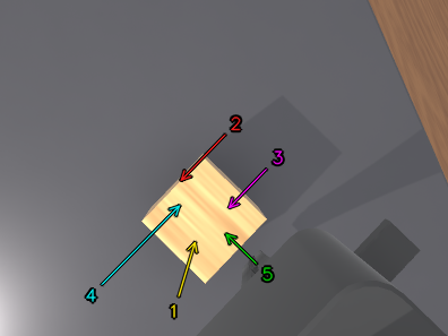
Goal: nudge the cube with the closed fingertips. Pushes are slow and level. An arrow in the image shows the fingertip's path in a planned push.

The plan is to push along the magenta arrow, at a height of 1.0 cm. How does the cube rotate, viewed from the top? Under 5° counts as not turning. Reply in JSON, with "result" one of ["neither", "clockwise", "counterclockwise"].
{"result": "clockwise"}
